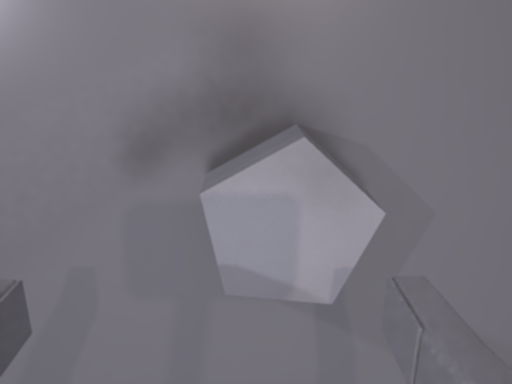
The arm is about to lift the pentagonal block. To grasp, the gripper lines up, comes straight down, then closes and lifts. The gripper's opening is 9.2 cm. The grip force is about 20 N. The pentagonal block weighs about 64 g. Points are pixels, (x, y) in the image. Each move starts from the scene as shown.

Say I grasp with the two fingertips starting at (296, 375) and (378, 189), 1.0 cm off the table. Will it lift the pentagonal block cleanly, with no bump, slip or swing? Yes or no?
No

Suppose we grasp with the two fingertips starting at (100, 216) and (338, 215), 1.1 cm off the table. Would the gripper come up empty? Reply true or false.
true

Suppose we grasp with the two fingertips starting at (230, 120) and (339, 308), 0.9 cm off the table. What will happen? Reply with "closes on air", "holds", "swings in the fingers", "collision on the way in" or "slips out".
holds

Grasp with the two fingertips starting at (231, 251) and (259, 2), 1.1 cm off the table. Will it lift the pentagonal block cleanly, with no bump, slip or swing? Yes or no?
No

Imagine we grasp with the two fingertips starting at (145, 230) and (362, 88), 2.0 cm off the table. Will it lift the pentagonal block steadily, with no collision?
Yes

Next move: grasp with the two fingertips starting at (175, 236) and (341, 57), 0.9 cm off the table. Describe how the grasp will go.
It slips out as the fingers close.

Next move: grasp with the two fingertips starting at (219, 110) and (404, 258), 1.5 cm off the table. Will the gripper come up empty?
No.

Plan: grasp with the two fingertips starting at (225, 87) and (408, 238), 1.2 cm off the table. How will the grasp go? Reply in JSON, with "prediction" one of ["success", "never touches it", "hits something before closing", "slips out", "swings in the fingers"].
{"prediction": "success"}

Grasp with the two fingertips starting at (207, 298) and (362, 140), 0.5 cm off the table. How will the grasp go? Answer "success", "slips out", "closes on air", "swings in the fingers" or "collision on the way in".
success

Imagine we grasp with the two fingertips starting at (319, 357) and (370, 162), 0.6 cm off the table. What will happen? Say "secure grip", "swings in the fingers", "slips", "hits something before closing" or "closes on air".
slips
